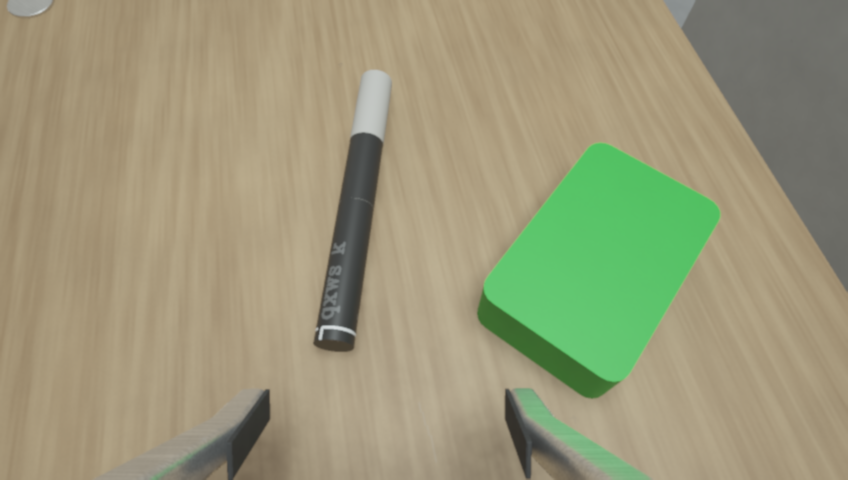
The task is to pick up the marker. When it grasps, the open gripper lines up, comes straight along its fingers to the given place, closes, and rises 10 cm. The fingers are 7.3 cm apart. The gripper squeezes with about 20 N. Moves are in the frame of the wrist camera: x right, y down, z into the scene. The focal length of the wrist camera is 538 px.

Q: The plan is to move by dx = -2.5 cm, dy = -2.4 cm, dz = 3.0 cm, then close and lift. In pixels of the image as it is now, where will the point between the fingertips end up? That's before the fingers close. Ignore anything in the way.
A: [324, 312]

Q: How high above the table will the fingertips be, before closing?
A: 2.6 cm

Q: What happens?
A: The fingers miss it, and close on air.

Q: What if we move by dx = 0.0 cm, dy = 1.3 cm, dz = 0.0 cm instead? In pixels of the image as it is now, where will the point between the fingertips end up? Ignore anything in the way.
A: [387, 443]

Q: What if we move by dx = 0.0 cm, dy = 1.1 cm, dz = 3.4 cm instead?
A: [393, 404]

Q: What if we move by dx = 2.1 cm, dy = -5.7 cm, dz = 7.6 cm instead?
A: [444, 227]
